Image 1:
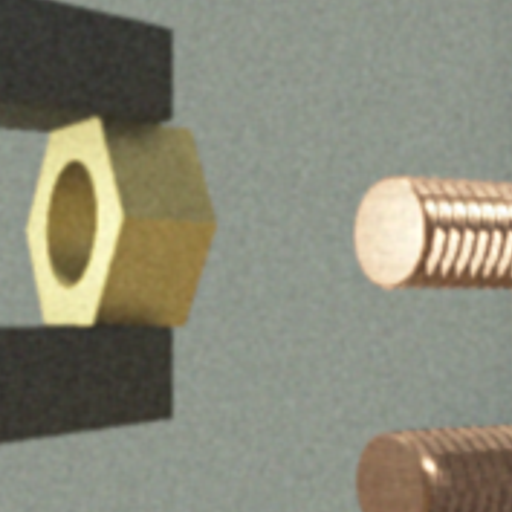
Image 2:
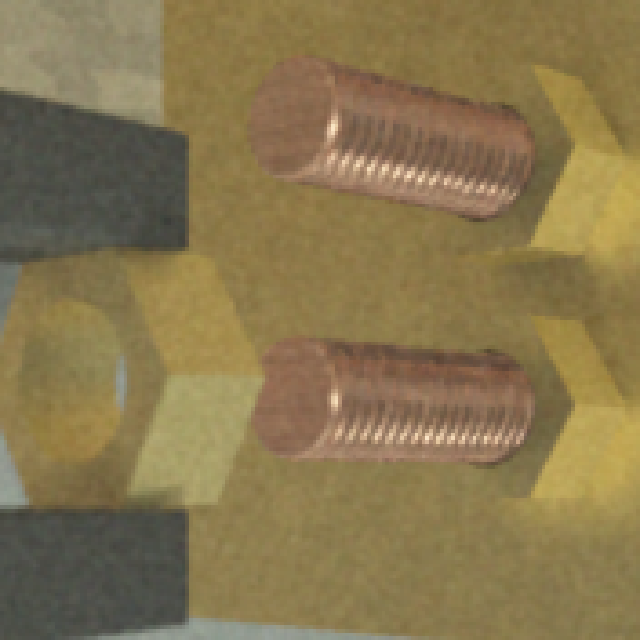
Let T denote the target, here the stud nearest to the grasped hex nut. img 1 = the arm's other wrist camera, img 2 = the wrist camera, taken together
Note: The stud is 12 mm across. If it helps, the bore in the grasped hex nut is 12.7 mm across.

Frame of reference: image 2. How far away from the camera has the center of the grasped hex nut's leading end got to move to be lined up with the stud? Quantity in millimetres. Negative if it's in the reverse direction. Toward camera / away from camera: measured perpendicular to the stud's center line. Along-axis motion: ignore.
7.5
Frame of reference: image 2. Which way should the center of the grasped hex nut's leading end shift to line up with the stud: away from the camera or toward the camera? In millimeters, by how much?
away, 7.5 mm
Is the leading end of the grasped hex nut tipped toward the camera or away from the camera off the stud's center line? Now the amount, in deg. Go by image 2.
0°
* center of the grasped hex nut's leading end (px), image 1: (163, 230)
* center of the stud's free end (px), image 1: (388, 232)
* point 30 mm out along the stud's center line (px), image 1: (130, 223)
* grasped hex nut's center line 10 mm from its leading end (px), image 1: (72, 224)
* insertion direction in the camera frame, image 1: [0.89, 0.00, 0.45]
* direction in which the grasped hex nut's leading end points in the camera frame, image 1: [0.89, 0.04, 0.45]
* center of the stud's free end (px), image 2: (289, 398)
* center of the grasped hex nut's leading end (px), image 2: (168, 383)
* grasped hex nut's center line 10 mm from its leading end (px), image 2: (72, 382)
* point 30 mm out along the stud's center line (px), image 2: (37, 384)
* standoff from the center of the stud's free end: 22.5 mm
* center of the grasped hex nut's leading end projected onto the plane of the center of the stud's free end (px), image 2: (350, 394)
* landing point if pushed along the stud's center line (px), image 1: (344, 236)
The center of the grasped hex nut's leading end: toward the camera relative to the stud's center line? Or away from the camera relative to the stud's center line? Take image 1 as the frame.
away
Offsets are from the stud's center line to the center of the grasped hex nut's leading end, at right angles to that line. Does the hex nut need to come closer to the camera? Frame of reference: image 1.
Yes.
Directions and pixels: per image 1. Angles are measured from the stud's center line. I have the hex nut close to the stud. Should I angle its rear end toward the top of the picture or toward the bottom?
Bottom
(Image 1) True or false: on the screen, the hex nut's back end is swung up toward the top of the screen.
True
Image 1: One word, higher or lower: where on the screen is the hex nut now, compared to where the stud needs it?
lower
